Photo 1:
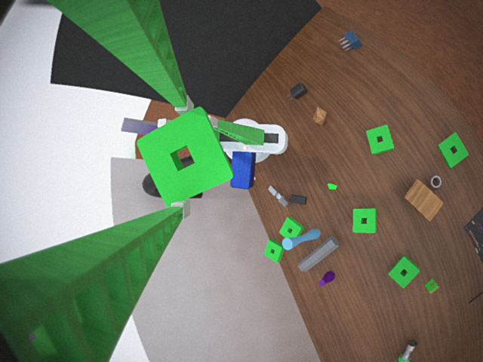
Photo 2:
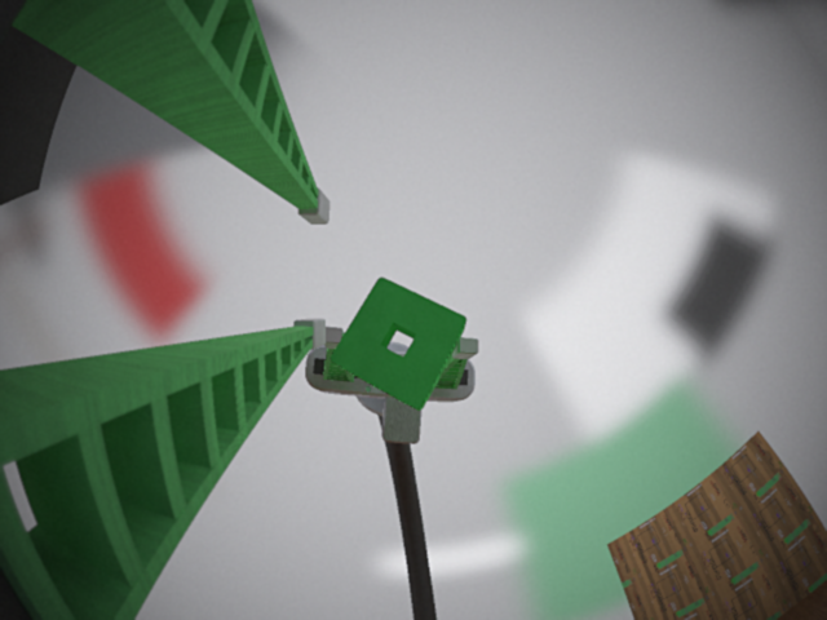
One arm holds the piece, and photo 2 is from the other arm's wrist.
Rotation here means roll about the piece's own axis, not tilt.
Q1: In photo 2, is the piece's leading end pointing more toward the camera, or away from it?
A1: toward

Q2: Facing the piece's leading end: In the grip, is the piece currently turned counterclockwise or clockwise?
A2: clockwise

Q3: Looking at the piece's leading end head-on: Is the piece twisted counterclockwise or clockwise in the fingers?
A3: clockwise

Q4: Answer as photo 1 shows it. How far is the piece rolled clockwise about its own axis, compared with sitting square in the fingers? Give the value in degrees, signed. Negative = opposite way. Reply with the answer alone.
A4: -25
